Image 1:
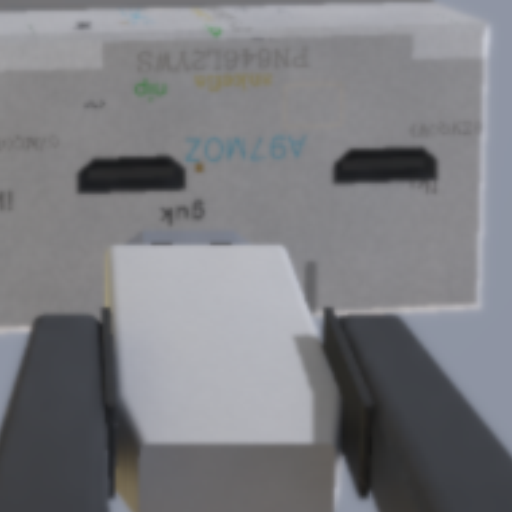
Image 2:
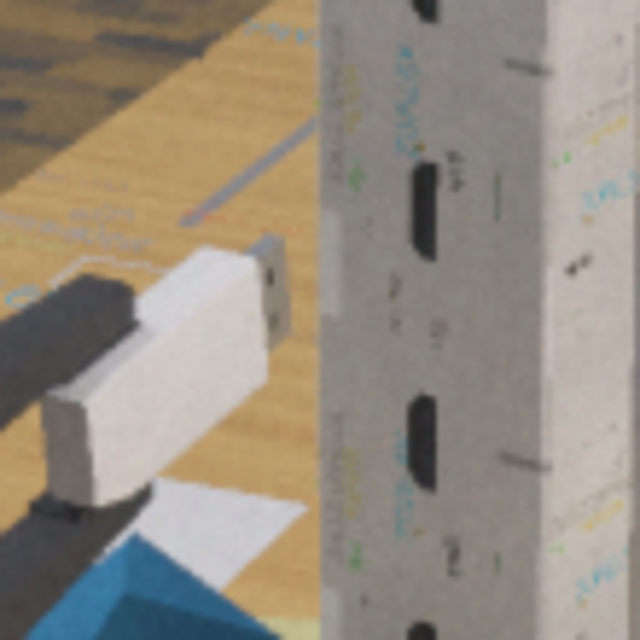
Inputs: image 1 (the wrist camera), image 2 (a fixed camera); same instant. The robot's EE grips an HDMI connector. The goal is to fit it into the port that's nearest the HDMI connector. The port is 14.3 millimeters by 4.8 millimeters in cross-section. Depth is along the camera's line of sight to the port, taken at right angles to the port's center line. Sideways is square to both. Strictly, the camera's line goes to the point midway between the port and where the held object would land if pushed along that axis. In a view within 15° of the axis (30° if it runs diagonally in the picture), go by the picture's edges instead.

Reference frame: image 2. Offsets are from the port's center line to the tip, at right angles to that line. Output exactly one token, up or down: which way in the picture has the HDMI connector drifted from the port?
up
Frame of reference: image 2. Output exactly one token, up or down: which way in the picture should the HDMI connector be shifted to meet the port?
down
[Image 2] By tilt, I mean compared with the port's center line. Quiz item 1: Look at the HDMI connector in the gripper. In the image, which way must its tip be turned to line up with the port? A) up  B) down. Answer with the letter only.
B
